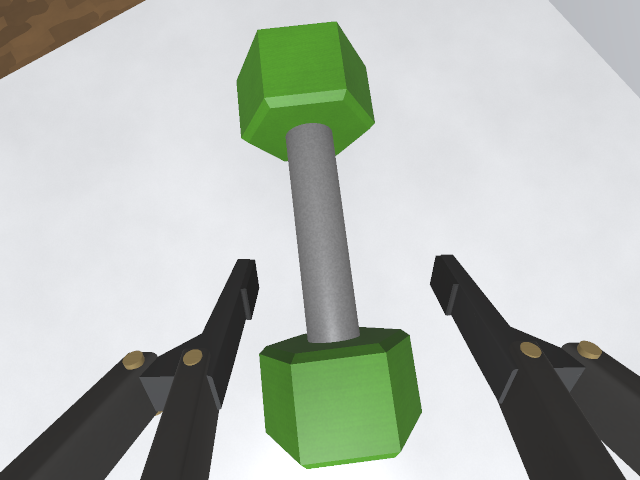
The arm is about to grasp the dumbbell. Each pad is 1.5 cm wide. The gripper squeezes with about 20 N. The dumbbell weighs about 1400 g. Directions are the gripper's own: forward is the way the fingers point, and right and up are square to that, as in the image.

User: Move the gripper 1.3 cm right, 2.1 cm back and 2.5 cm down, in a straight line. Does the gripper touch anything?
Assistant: Yes

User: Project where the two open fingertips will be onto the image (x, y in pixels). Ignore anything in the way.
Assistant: (290, 358) and (473, 354)

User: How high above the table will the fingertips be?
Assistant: 5.1 cm

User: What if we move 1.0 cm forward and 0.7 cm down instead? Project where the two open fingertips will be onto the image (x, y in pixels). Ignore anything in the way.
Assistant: (263, 272) and (421, 269)

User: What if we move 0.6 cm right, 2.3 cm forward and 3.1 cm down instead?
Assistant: (283, 294) and (419, 291)

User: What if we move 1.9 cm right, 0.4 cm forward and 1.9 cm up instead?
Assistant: (301, 226) and (485, 222)
